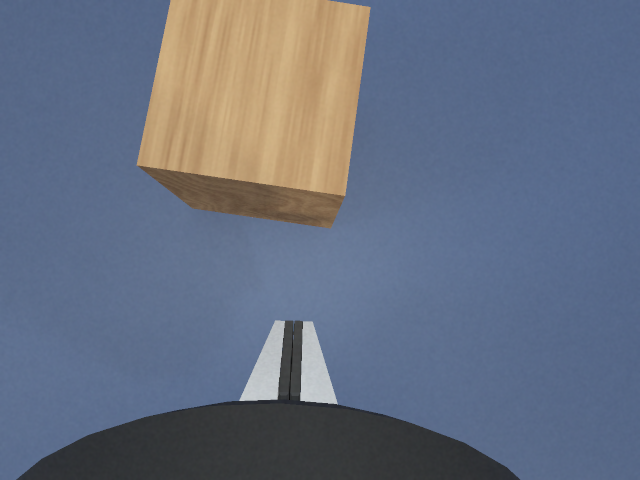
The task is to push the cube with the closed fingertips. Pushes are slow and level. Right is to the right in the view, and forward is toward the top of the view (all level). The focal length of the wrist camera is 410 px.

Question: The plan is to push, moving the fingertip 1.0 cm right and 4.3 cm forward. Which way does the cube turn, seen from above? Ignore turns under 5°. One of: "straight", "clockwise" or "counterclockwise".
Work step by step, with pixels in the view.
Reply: The push goes from [293, 340] to [327, 191].
In the view, it goes mostly up.
The center of mass is at [266, 124]. Projected to the push's height, it's at [267, 129].
The push's line passes right of the center of mass.
Pushing up, right of the center of mass, turns it counterclockwise.
Answer: counterclockwise
